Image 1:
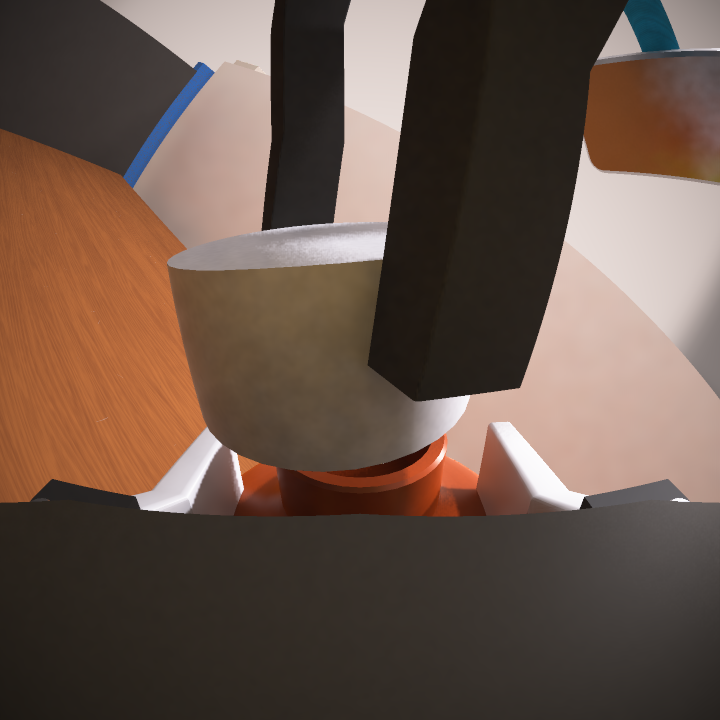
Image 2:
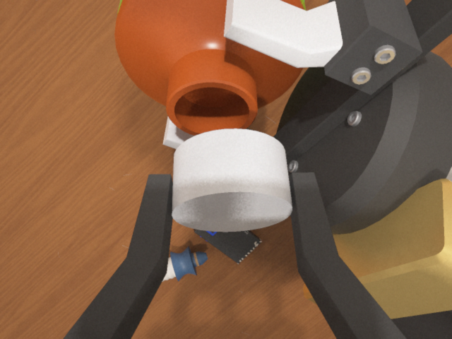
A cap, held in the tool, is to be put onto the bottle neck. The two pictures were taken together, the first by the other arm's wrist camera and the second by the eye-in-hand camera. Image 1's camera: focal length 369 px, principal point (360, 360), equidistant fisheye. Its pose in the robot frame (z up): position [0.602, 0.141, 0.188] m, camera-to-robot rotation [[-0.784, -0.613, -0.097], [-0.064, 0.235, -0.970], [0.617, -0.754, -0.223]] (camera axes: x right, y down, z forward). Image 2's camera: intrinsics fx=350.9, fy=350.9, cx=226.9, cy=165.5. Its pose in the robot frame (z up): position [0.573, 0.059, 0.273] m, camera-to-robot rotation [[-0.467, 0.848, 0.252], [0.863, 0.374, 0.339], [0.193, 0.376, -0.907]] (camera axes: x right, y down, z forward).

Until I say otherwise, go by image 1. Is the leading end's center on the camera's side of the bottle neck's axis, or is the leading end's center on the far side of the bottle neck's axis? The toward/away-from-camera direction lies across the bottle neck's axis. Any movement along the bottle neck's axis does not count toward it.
Camera's side

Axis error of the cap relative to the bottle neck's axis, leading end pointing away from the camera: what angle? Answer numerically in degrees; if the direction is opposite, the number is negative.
3

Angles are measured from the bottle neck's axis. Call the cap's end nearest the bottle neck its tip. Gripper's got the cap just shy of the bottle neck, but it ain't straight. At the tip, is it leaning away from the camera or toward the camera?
Away

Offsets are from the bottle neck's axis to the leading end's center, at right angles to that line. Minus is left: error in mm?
-4 mm

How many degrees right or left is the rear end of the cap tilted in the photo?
2° left.

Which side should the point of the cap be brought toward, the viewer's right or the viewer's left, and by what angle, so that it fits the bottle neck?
The viewer's left, 2°
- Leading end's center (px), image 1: (334, 381)
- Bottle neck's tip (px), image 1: (359, 430)
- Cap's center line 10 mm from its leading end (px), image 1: (328, 306)
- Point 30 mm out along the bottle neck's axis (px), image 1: (359, 239)
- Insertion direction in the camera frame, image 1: [0.00, 0.92, 0.38]
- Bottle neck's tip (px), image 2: (211, 113)
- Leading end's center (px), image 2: (229, 158)
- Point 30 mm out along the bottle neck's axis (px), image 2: (210, 200)
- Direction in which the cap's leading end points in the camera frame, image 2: [-0.04, -0.89, 0.45]
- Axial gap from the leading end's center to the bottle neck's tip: 13 mm
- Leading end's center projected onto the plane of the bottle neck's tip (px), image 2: (229, 125)
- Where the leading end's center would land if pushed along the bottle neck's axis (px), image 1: (337, 459)
